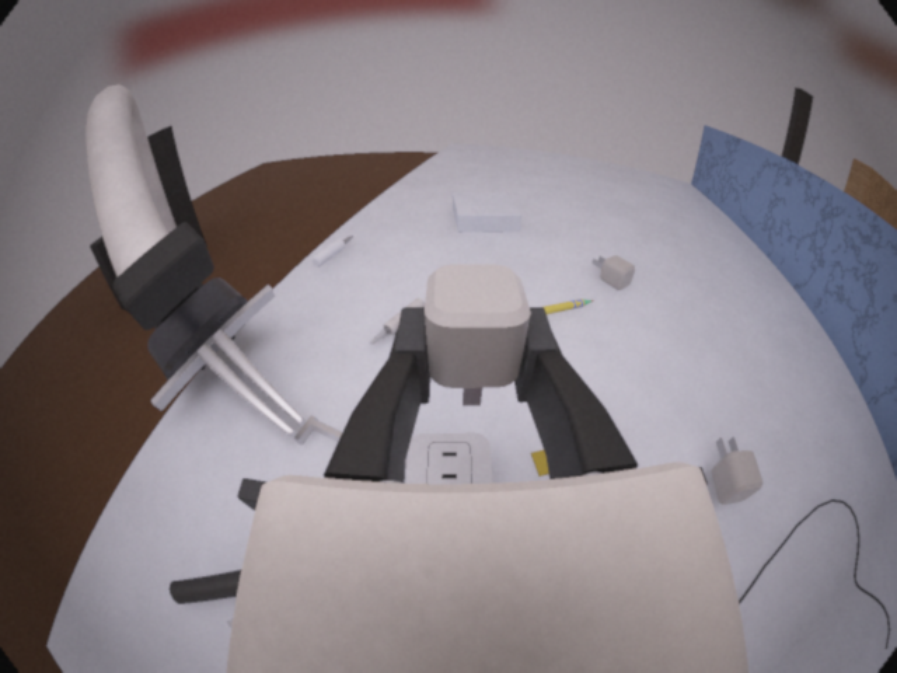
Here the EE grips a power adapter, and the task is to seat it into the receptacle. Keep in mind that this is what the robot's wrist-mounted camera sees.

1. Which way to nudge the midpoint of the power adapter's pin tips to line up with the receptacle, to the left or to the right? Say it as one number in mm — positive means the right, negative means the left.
-8
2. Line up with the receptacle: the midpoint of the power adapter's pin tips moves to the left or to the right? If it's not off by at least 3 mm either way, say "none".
Left
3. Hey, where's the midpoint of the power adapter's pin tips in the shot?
(470, 390)
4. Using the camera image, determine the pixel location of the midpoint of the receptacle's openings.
(449, 465)
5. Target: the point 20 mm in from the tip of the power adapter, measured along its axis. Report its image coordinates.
(473, 351)
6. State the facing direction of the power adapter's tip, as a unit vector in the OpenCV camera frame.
[0.01, 0.74, 0.68]
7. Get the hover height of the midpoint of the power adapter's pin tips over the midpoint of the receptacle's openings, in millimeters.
62
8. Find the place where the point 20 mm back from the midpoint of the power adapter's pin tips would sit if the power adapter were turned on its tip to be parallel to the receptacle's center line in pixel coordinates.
(473, 351)
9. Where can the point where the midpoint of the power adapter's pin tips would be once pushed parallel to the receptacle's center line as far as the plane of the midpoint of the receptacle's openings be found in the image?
(465, 465)
